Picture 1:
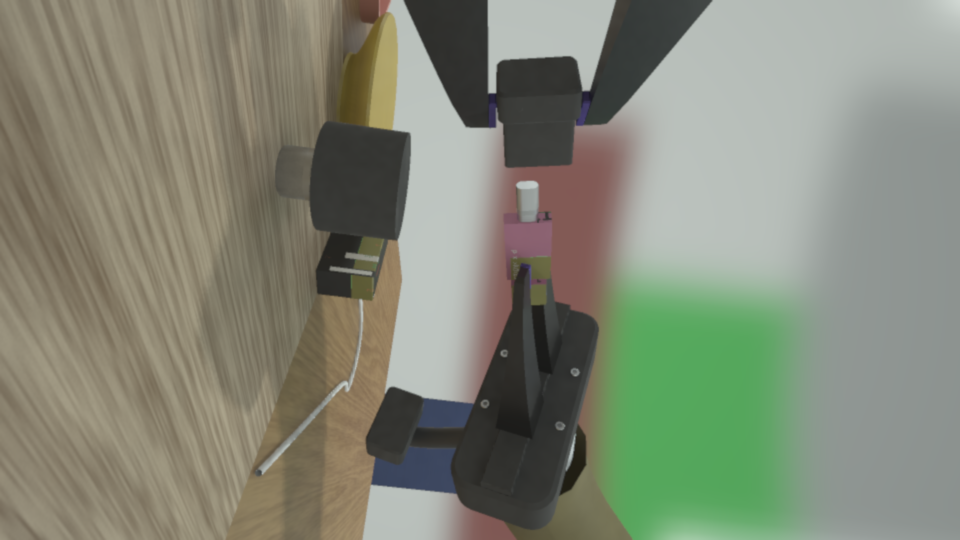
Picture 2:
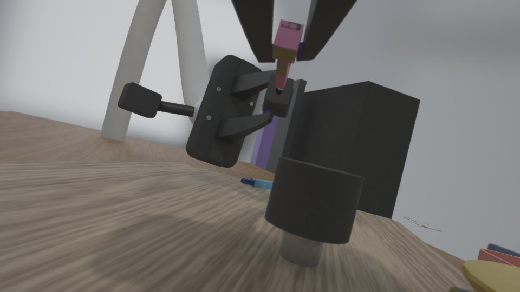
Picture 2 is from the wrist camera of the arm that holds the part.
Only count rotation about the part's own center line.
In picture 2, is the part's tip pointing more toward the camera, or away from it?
Away

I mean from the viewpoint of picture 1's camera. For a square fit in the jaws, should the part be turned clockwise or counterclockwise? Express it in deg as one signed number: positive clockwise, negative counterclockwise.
19

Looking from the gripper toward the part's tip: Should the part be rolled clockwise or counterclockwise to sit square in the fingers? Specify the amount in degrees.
Counterclockwise, 19°

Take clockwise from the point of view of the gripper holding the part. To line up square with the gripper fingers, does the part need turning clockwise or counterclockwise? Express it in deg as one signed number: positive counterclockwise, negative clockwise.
19

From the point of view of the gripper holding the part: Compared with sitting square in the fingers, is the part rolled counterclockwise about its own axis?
No
